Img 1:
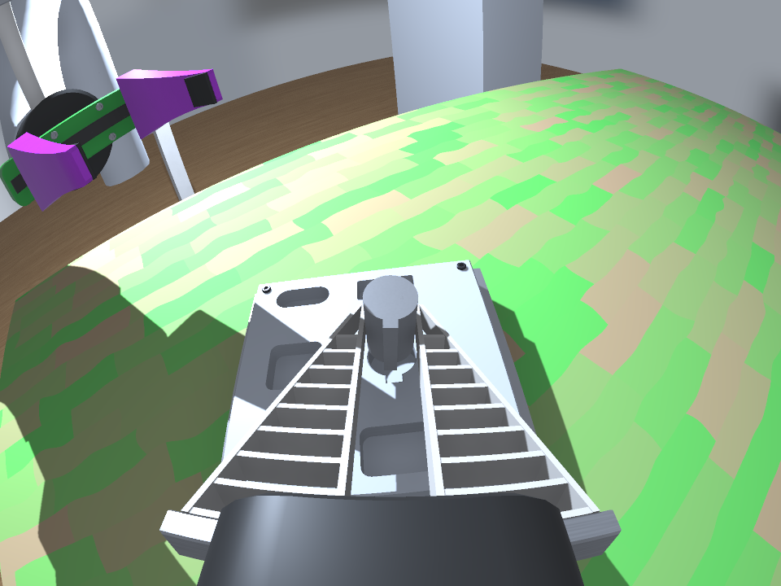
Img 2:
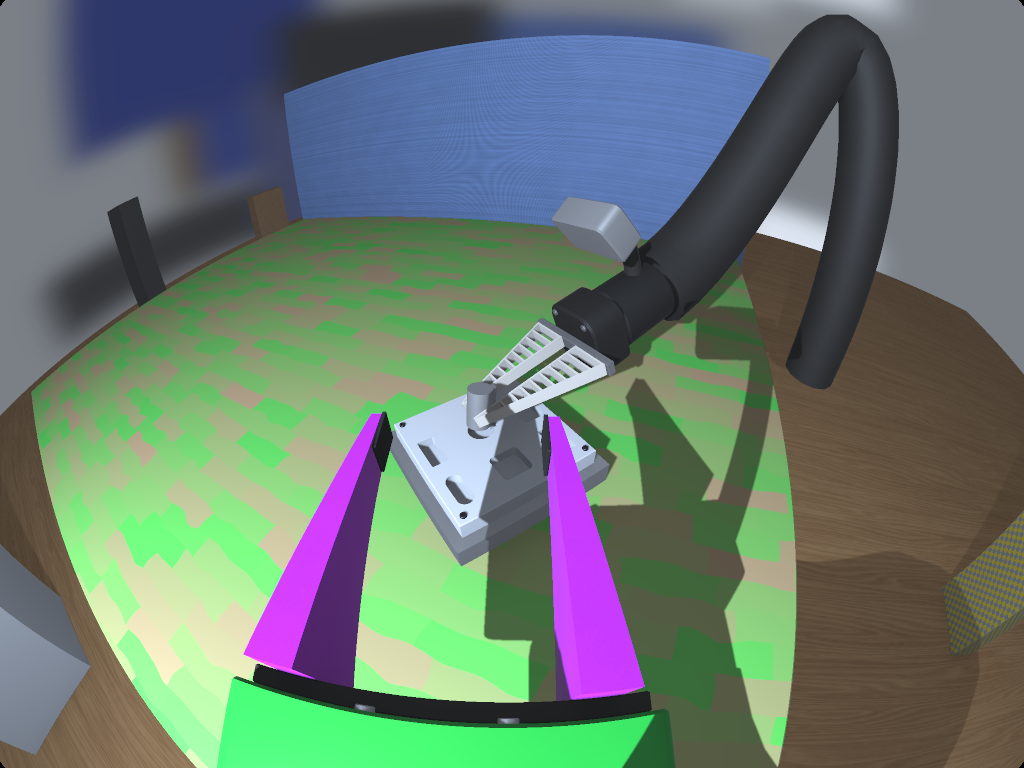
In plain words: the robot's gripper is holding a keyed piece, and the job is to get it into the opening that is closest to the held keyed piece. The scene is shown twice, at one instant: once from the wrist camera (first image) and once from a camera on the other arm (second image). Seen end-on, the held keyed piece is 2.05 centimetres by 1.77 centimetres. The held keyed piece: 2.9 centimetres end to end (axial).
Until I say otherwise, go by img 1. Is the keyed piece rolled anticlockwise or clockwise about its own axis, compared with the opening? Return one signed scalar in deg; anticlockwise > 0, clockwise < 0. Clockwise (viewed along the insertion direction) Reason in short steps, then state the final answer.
Across its leading end, its midline runs from (367, 342) to (413, 342)
Matched to the opening, that would run from (367, 344) to (413, 340)
So it's rolled about 5° clockwise
Answer: -5

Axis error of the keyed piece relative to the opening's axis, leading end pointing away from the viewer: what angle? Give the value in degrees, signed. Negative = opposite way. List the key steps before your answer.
Leading end at (390, 342)
20 mm back along its center line: (390, 312)
If it were straight, that would be at (385, 305)
The difference has a component of 7.2 px toward the viewer
At about 2.12 px/mm, that's 7.2 / 2.12 = 3.4 mm
Its upper end leans asin(3.4 / 20) = 10° that way, so its leading end points away from the viewer
Answer: 10

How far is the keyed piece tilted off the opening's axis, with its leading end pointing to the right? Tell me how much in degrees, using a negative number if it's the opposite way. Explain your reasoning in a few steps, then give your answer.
Leading end at (390, 342)
20 mm back along its center line: (390, 312)
If it were straight, that would be at (385, 305)
The difference has a component of 4.1 px to the right
At about 2.96 px/mm, that's 4.1 / 2.96 = 1.4 mm
Its upper end leans asin(1.4 / 20) = 4° that way, so its leading end points to the left
Answer: -4

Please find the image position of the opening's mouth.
(392, 355)

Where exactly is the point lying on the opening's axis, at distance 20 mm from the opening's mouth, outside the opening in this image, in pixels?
(387, 321)

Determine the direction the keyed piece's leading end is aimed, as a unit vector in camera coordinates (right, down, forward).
[0.00, 0.60, 0.80]

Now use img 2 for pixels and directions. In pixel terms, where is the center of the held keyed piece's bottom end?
(478, 423)

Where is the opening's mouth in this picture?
(480, 429)

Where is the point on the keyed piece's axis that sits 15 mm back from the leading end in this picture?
(479, 406)

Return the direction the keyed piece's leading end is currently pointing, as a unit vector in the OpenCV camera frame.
[-0.08, 0.87, 0.48]

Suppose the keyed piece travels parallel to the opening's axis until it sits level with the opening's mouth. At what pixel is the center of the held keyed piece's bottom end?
(479, 430)

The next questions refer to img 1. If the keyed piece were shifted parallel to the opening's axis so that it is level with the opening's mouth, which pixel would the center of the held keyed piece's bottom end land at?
(391, 352)
